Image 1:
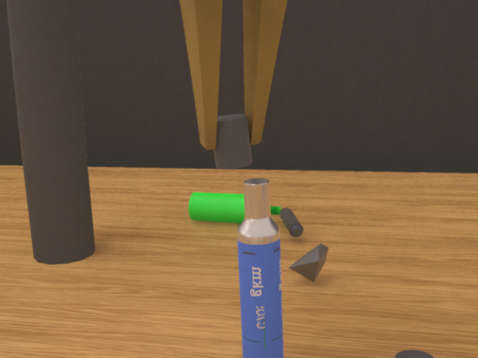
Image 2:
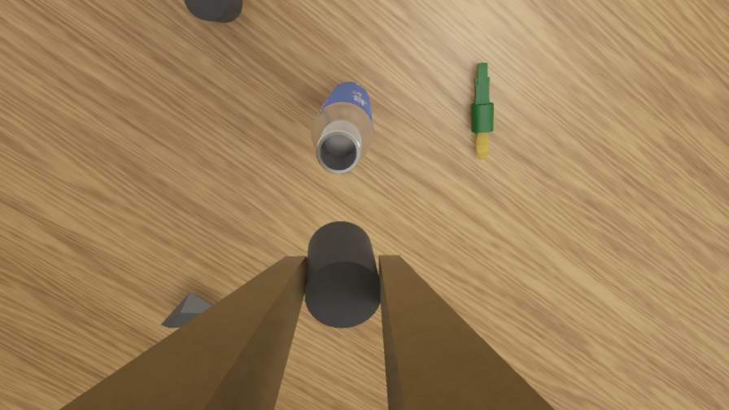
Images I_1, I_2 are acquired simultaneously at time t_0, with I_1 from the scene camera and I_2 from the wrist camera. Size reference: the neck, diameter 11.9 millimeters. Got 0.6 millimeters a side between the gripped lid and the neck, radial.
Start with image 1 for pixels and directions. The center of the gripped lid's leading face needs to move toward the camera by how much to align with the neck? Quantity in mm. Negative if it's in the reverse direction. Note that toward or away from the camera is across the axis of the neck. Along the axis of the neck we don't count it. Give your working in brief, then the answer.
Image 1: leading end at (234, 164), neck at (256, 181)
Image 2: leading end at (340, 250), neck at (338, 152)
Let g be the gap along the axis, d the offset away from image 1's camera, and s the offset to the right in image 1
s ≈ -10.1 mm
In image 1 it looks 8.4 mm out along the axis: 0.97 g + 0.24 d = 8.4
In image 2 it looks 26.2 mm out along the axis: 0.23 g + 0.96 d - 0.14 s = 26.2
Solving: g = 2.4 mm, d = 25.2 mm
So: 25.2
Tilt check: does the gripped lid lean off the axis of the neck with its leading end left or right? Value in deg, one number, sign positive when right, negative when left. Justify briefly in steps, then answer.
Leading end at (234, 164)
20 mm back along its center line: (229, 124)
If it were straight, that would be at (232, 124)
The difference has a component of 3.4 px left
At about 2.07 px/mm, that's 3.4 / 2.07 = 1.6 mm
Its tail end leans asin(1.6 / 20) = 5° that way, so its leading end points right
So: 5
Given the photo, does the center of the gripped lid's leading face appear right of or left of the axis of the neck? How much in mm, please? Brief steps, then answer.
Leading end at (234, 164), neck at (256, 181)
Gap along the axis ≈ 2.4 mm
Pushed straight on, it lands at (234, 169)
Its miss has a component of 21.4 px left
Scale that way ≈ 2.12 px/mm
Offset = 21.4 / 2.12 = 10.1 mm
So: left, 10.1 mm
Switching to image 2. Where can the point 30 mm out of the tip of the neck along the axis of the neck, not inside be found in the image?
(330, 186)
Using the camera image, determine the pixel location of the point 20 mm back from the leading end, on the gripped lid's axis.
(342, 287)
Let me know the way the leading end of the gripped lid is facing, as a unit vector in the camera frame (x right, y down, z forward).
[-0.09, -0.35, 0.93]
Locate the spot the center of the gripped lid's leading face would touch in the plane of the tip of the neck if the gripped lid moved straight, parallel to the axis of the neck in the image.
(340, 246)
